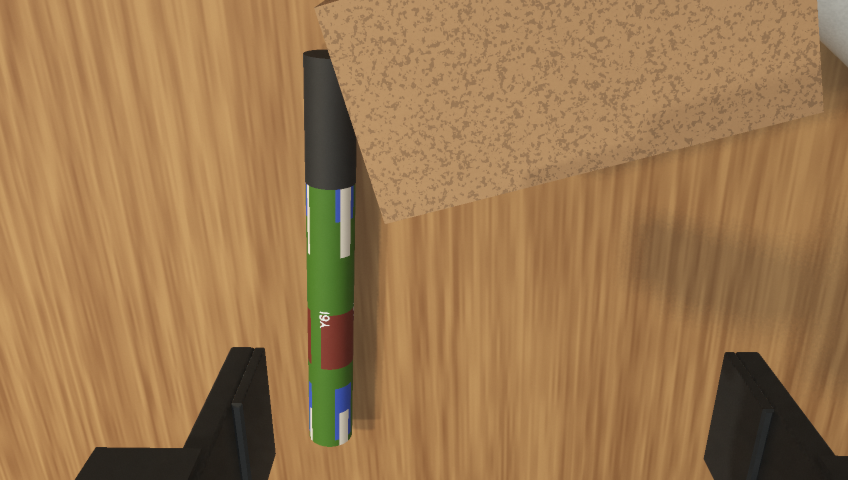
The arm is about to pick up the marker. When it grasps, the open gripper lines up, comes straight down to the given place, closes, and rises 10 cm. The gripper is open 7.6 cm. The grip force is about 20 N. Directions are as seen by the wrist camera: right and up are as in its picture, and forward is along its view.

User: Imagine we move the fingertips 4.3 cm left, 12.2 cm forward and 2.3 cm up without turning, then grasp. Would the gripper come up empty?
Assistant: No.

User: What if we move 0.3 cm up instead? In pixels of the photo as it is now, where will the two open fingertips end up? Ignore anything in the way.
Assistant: (271, 383) and (712, 388)

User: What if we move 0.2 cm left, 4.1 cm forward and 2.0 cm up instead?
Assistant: (301, 273) and (633, 276)
